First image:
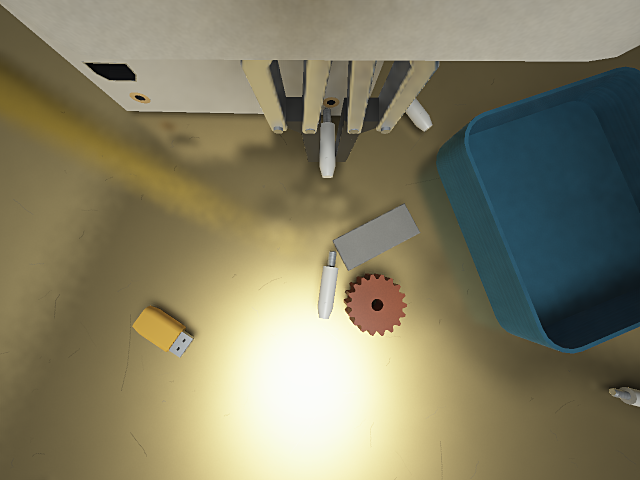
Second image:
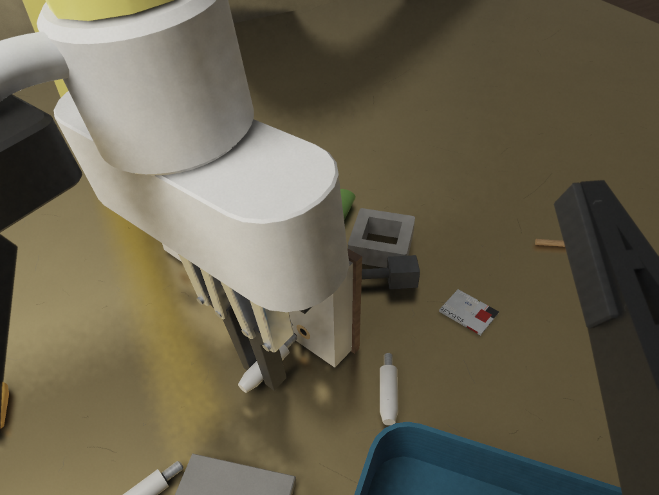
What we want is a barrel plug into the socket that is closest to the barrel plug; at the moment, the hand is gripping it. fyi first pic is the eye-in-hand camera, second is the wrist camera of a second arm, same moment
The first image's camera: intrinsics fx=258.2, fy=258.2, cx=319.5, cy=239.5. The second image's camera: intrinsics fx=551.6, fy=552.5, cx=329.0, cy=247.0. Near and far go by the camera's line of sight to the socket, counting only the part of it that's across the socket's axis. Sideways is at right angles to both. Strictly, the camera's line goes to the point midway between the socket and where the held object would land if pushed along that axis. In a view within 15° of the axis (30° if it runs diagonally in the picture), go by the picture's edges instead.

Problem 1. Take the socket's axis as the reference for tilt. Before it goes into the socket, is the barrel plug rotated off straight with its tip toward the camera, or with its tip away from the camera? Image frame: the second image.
It's rotated with its tip toward the camera.
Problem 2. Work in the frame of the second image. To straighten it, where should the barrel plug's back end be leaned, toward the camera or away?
It should be leaned toward the camera.
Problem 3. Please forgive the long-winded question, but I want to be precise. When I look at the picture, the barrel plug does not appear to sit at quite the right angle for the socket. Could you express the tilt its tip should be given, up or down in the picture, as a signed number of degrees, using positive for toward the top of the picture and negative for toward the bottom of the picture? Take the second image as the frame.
-2°
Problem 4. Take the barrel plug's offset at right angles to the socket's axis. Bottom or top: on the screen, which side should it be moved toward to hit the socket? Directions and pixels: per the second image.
bottom
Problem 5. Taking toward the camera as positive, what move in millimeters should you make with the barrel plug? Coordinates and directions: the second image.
1.7 mm
